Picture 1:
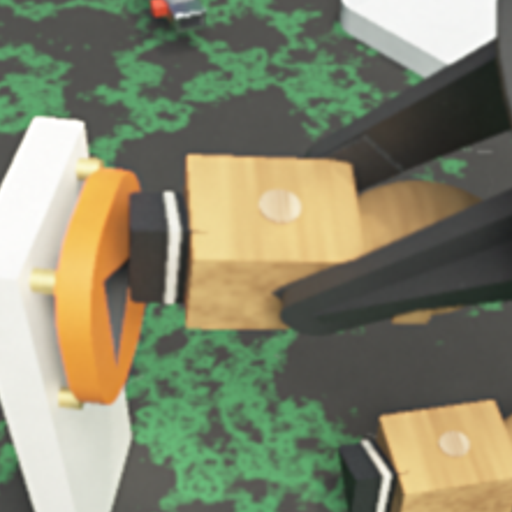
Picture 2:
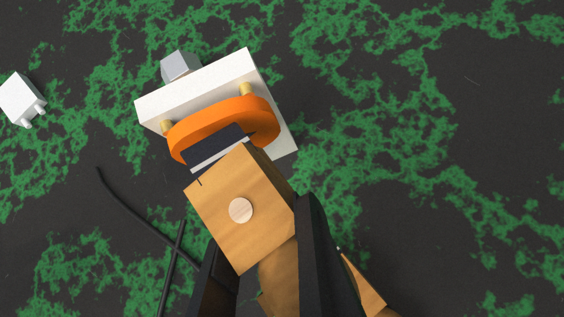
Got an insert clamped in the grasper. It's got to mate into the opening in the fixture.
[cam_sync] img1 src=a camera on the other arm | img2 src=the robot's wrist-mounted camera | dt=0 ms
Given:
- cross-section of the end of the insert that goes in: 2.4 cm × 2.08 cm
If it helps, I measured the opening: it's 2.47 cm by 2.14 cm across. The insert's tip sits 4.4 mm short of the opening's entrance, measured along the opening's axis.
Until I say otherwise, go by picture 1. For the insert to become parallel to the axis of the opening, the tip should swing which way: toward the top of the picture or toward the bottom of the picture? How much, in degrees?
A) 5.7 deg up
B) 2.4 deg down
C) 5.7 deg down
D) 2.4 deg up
A
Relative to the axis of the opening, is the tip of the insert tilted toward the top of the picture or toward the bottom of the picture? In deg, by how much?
down, 5.7 deg
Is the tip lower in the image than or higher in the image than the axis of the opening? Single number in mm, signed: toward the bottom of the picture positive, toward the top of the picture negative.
-13
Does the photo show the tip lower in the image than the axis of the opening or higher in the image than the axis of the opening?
higher
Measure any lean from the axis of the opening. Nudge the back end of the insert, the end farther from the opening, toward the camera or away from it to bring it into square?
Toward the camera
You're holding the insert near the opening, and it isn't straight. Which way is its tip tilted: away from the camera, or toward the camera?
toward
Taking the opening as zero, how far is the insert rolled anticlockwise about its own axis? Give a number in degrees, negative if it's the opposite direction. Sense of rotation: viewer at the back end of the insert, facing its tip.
7.9
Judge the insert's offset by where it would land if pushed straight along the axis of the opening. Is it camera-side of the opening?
Yes.
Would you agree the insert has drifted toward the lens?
Yes
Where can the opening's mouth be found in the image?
(118, 300)
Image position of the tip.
(129, 242)
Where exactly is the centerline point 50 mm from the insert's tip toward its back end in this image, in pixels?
(362, 246)
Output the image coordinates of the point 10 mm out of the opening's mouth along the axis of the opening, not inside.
(162, 305)
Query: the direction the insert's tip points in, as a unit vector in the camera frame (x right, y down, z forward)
[-0.98, 0.01, -0.17]
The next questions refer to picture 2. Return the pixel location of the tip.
(208, 143)
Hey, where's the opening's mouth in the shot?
(224, 145)
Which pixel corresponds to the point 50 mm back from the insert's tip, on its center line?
(285, 253)
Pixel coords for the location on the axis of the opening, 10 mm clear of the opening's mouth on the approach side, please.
(231, 165)
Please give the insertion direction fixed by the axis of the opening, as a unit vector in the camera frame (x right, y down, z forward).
[-0.36, -0.88, 0.30]
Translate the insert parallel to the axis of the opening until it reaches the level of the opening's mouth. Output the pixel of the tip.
(205, 133)
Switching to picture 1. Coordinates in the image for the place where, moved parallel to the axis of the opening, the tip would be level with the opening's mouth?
(108, 239)
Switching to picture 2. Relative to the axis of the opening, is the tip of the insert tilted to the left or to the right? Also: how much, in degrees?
left, 15.0 deg
